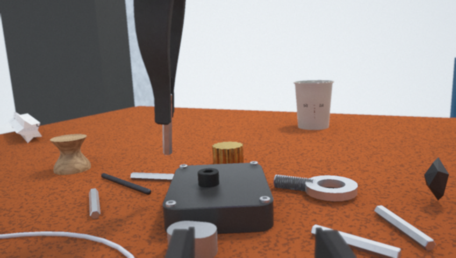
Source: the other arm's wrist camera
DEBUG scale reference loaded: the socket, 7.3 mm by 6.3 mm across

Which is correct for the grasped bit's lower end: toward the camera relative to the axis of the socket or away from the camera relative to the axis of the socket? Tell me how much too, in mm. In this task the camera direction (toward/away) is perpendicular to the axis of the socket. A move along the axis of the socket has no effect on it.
19.9 mm away
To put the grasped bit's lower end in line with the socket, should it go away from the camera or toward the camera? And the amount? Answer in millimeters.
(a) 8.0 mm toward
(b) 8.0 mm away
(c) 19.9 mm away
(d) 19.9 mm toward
d
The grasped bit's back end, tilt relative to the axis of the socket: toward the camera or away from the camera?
toward
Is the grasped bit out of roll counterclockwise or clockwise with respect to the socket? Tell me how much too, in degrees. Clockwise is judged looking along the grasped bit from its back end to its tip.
Can't tell exactly from this view: somewhere between 44° clockwise and 5° counterclockwise. I'd look again from closer, or from another side.
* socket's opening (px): (208, 171)
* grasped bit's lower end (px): (167, 153)
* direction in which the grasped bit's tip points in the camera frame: [-0.07, 0.88, 0.48]
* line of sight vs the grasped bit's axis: 57°
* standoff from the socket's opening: 8.6 mm
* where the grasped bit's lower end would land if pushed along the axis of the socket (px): (168, 165)
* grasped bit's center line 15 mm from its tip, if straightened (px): (165, 131)
